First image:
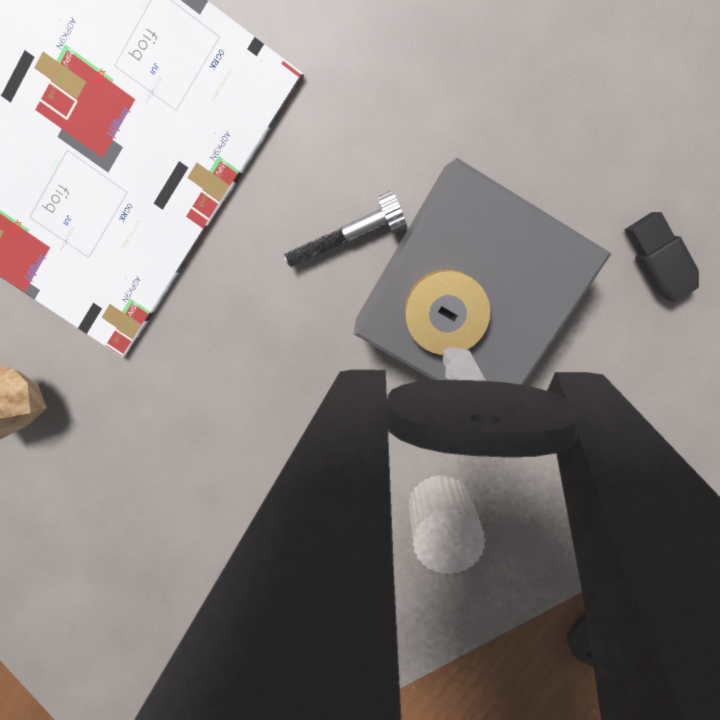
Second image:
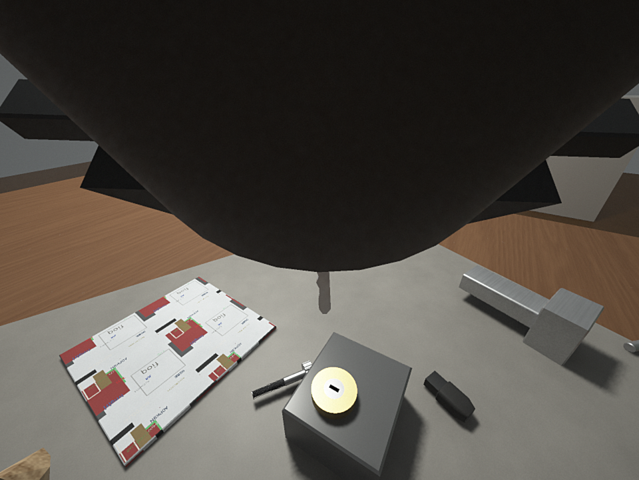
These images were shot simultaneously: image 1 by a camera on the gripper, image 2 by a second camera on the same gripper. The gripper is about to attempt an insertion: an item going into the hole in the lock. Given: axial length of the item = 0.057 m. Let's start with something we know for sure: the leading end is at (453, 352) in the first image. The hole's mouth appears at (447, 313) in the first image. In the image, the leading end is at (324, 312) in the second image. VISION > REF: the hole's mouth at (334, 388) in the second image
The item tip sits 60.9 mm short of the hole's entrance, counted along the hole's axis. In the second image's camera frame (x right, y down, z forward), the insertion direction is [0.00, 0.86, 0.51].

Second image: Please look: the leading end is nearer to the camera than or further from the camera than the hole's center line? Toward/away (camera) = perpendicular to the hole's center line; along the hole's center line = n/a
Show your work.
Leading end at (324, 312), hole at (334, 388)
Gap along the axis ≈ 60.9 mm
Pushed straight in, it lands at (323, 386)
Its miss has a component of 1.2 px further from the camera
Scale that way ≈ 1.68 px/mm
Offset = 1.2 / 1.68 = 0.7 mm
=> further
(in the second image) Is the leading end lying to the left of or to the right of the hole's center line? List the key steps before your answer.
Leading end at (324, 312), hole at (334, 388)
Gap along the axis ≈ 60.9 mm
Pushed straight in, it lands at (323, 386)
Its miss has a component of 10.8 px to the left
Scale that way ≈ 1.7 px/mm
Offset = 10.8 / 1.7 = 6.4 mm
=> left
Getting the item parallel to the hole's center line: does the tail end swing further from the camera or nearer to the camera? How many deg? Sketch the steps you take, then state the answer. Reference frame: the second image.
Leading end at (324, 312)
20 mm back along its center line: (322, 278)
If it were straight, that would be at (325, 279)
The difference has a component of 0.7 px further from the camera
At about 1.46 px/mm, that's 0.7 / 1.46 = 0.5 mm
Its tail end leans asin(0.5 / 20) = 1° that way, so its leading end points nearer to the camera
=> 1° nearer
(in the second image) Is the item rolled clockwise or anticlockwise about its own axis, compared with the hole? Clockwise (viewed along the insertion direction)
anticlockwise
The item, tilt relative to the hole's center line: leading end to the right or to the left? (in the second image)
right
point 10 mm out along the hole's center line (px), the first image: (451, 319)
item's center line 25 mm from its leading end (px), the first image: (464, 380)
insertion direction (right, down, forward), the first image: [0.02, -0.23, 0.97]
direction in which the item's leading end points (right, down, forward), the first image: [0.08, -0.21, 0.98]
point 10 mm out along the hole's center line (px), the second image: (334, 378)
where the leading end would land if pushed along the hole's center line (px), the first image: (428, 310)
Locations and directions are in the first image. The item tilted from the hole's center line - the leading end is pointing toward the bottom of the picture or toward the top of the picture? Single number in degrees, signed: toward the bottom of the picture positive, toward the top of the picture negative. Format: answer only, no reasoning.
2
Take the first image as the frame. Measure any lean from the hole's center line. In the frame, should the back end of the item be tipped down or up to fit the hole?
down
